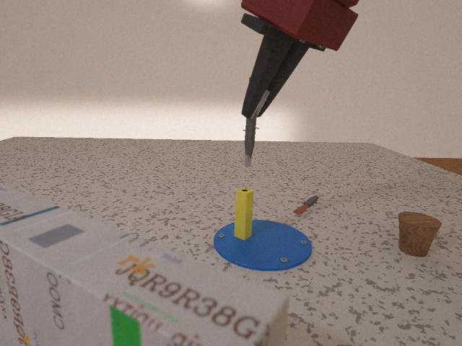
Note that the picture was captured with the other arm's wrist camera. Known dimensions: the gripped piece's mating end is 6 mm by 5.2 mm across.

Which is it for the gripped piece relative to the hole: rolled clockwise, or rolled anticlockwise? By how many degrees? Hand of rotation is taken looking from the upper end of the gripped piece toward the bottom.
Hard to tell from this view: somewhere between 56° clockwise and 12° anticlockwise. A closer look or another angle would help.

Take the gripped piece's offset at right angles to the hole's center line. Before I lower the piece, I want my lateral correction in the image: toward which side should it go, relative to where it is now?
The left.

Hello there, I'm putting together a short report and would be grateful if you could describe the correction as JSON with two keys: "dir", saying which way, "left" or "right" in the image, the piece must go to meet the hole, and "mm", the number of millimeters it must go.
{"dir": "left", "mm": 1.6}

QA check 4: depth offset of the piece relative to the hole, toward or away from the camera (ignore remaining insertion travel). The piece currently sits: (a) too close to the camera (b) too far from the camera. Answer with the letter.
a

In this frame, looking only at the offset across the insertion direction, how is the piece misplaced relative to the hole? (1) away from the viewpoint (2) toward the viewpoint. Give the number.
2

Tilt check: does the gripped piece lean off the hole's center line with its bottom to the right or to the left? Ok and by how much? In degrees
2° left

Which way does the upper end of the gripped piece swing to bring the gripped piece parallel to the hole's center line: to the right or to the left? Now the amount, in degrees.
2° left

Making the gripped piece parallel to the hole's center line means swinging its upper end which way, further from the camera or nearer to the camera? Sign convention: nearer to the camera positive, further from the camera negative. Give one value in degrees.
0

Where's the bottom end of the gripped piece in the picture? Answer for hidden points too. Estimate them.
x=247, y=166

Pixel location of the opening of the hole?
x=244, y=190

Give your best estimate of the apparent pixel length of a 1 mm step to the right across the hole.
1.1

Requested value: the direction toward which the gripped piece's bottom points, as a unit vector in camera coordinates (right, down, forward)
[-0.06, 0.96, 0.28]

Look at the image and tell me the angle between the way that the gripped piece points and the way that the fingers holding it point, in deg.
26

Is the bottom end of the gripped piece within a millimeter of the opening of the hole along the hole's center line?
No

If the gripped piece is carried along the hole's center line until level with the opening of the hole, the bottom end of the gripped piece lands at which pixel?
x=246, y=194

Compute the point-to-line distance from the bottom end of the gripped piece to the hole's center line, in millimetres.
10.0
